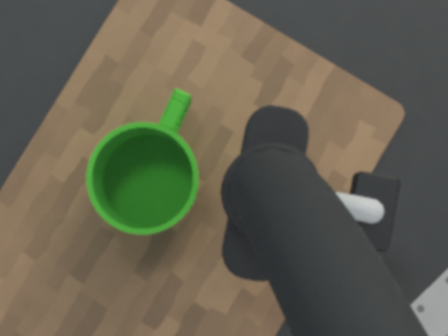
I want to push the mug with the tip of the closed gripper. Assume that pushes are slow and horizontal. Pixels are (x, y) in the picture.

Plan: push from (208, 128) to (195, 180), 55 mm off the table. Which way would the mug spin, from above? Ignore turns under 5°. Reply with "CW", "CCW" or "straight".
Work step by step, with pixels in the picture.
In the picture, it goes mostly down.
The center of mass is at (149, 171).
The push's line passes right of the center of mass.
Pushing down, right of the center of mass, turns it clockwise.
Answer: CW
